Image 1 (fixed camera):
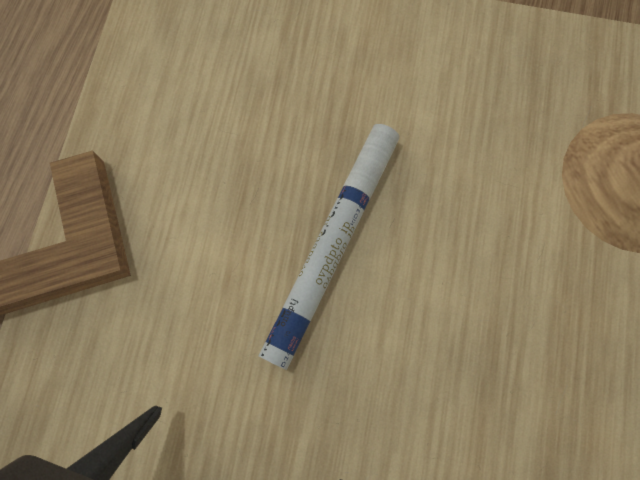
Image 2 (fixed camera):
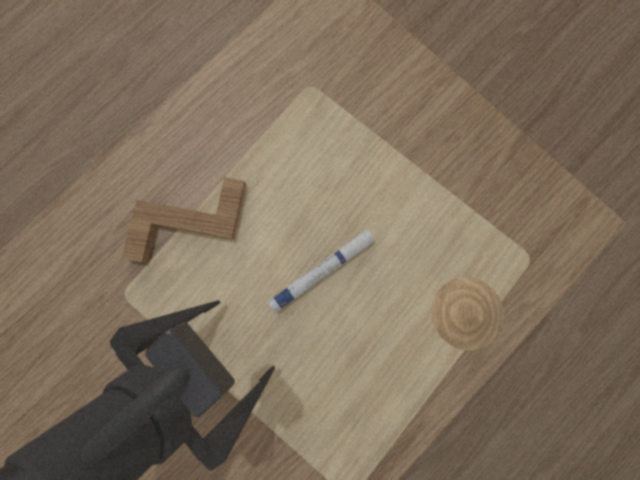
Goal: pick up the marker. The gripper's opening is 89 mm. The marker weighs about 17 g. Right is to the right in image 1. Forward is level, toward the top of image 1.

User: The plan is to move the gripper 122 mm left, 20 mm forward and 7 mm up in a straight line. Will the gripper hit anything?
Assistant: No
